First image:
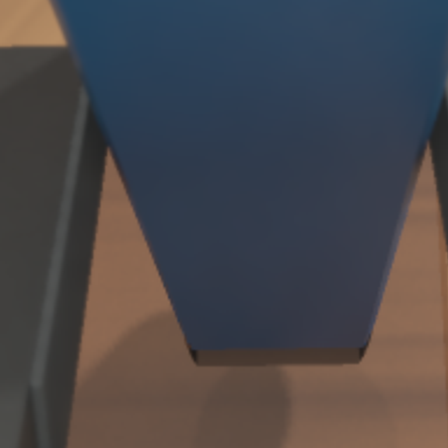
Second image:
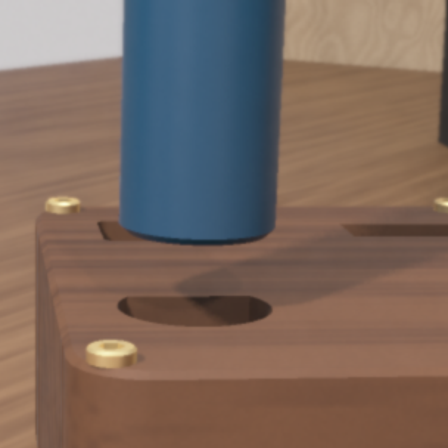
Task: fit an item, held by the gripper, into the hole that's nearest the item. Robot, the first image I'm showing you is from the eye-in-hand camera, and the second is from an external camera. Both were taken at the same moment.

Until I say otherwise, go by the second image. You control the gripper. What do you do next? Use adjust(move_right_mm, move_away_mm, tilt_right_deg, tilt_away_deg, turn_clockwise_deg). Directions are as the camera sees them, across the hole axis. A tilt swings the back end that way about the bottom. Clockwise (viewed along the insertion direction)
adjust(0.0, 0.0, 0, 0, 0)
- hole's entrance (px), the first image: (277, 309)
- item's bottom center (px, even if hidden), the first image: (276, 291)
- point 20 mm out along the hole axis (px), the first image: (276, 275)
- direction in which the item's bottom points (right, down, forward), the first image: [0.02, 0.31, 0.95]
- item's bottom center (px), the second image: (196, 231)
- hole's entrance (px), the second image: (194, 306)
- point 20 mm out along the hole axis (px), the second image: (198, 169)
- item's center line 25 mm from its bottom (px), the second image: (202, 53)
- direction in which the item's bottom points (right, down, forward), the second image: [-0.03, 0.96, 0.27]
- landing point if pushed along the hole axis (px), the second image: (194, 306)
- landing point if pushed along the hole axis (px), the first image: (277, 309)
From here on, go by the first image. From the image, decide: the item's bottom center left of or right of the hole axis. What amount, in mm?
0.0 mm
